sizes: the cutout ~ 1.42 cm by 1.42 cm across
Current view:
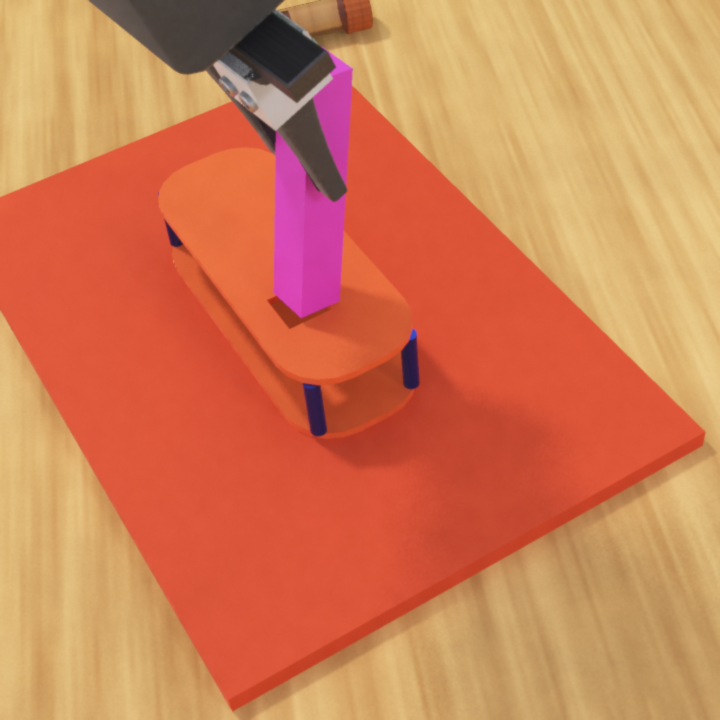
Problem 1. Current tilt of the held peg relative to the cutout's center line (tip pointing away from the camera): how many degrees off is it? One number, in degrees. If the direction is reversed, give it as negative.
-6
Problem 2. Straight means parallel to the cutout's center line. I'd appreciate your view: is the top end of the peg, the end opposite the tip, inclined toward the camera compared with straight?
No
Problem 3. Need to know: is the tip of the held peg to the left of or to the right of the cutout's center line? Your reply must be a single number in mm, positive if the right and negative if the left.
2.5
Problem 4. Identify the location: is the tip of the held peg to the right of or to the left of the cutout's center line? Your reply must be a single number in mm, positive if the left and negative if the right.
-2.5
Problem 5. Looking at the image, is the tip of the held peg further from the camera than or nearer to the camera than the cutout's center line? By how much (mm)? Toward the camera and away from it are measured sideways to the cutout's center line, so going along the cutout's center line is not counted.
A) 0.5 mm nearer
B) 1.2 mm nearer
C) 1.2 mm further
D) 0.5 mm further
C
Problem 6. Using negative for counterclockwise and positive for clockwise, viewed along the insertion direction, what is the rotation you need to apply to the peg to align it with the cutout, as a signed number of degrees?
+7°
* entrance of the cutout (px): [299, 304]
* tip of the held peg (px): [306, 296]
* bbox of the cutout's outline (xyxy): [266, 280, 332, 329]
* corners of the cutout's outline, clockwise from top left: [266, 300], [308, 280], [332, 309], [289, 329]
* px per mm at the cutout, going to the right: 3.4
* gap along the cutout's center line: 1.4 mm
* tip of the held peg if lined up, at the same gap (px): [298, 301]
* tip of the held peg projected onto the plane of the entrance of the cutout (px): [307, 300]
